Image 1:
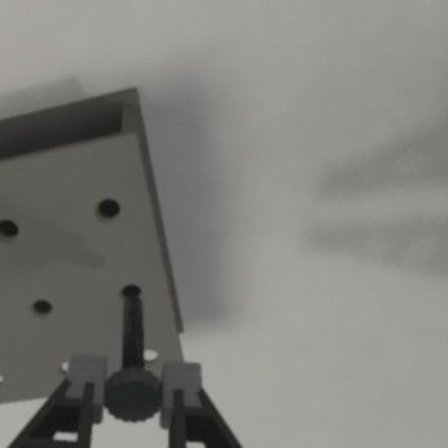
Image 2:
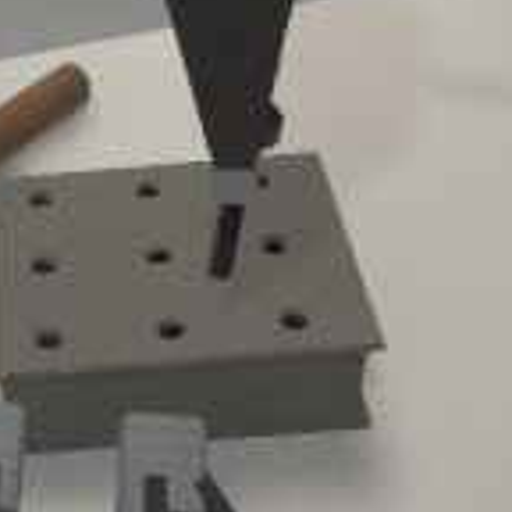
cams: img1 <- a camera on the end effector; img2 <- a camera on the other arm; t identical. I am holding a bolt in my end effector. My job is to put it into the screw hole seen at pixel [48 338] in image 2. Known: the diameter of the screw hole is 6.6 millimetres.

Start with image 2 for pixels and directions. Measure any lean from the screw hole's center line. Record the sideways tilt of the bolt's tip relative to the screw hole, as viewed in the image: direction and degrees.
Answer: Left, 7.0°

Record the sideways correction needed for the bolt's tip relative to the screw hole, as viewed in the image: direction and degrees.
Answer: Right, 7.0°

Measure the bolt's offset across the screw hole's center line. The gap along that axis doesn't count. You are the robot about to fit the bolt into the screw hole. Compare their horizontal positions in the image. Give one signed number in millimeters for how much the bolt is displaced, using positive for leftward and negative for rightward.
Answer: -43 mm
